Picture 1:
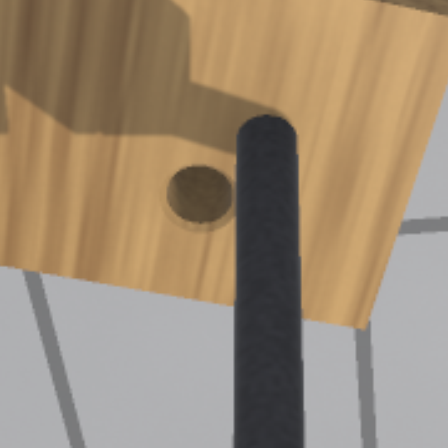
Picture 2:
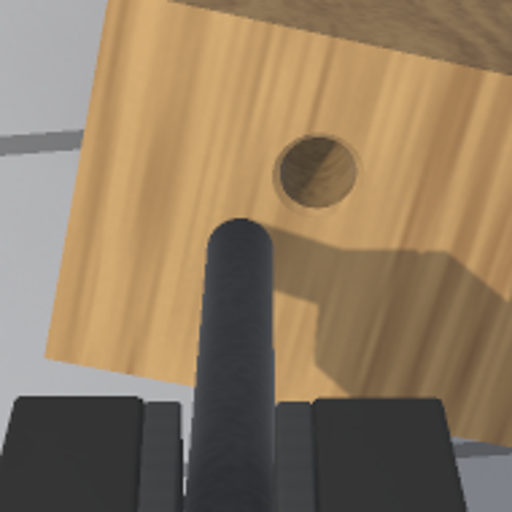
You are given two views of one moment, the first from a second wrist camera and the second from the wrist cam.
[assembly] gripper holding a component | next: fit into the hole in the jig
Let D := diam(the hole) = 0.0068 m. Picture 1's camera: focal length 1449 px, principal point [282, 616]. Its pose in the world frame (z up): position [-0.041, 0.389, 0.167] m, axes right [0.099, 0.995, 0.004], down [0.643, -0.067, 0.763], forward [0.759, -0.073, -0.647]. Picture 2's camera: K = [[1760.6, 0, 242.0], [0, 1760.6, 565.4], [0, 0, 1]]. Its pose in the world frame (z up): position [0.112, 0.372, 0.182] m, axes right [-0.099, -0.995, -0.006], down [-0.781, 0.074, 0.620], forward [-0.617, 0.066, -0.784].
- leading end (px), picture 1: [266, 140]
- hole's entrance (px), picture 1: [199, 198]
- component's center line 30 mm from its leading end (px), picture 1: [268, 374]
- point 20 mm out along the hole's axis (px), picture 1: [192, 323]
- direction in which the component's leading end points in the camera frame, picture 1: [-0.01, -0.85, 0.53]
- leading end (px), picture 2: [240, 250]
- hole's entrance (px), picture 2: [318, 176]
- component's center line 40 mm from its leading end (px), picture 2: [232, 446]
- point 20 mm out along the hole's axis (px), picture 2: [325, 289]
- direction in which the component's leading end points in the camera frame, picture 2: [0.01, -0.50, 0.87]
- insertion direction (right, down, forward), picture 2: [0.01, -0.62, 0.78]
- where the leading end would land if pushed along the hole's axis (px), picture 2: [240, 247]
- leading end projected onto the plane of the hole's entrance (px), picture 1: [266, 136]

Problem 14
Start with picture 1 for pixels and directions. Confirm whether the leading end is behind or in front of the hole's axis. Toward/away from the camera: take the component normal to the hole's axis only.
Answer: in front

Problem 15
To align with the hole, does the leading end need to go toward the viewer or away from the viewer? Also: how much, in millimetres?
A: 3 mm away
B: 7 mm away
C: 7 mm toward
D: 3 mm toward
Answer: B

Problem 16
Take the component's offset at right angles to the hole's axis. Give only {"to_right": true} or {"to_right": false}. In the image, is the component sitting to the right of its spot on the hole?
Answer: {"to_right": true}

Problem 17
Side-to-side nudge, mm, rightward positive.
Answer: -6 mm

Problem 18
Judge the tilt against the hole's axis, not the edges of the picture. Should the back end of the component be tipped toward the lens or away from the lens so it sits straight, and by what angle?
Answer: Toward the lens, 8°

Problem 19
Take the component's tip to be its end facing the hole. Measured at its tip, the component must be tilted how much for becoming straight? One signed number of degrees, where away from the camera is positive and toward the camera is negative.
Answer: +8°

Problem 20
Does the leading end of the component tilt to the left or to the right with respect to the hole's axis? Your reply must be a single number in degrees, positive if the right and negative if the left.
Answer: -1

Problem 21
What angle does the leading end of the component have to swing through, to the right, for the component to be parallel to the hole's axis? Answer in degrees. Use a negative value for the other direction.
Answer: 1

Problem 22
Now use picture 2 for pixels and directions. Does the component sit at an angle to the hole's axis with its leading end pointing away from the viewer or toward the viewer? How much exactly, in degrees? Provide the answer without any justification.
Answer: away, 8°
